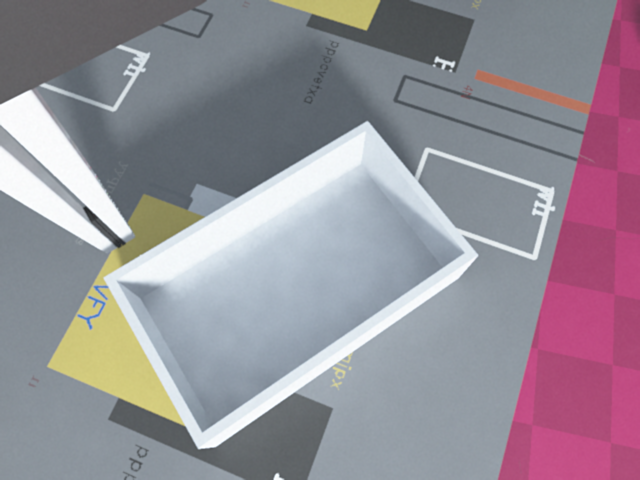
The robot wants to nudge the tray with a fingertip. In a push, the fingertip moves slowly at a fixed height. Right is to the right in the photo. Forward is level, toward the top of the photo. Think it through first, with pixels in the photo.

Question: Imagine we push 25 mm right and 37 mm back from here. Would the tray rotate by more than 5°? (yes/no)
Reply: Center of mass: [294, 281]
Path: [118, 239] to [163, 316]
Looking along the push, its line passes 59 mm right of the center of mass.
Pushing on the right turns it counterclockwise.
Answer: yes
